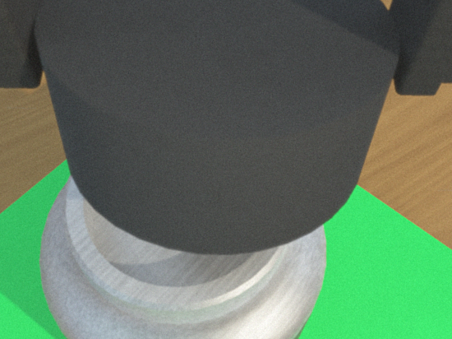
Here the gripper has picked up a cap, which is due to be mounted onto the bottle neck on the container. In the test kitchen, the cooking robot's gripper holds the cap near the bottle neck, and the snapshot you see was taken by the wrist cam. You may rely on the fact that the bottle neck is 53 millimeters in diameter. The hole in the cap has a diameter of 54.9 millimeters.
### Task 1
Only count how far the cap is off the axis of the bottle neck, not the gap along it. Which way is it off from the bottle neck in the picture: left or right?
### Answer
Right
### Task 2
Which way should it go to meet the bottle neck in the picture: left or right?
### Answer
Left
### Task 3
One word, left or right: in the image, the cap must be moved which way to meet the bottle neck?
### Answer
left
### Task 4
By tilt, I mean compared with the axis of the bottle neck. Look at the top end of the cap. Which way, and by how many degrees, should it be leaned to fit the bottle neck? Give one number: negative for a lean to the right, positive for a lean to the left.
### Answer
+3°
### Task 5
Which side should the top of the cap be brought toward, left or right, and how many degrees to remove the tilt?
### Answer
Left, 3°
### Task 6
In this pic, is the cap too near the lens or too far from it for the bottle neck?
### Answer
Too far
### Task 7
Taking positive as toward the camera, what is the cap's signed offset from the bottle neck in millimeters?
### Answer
-2.4 mm
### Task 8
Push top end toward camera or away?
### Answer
toward
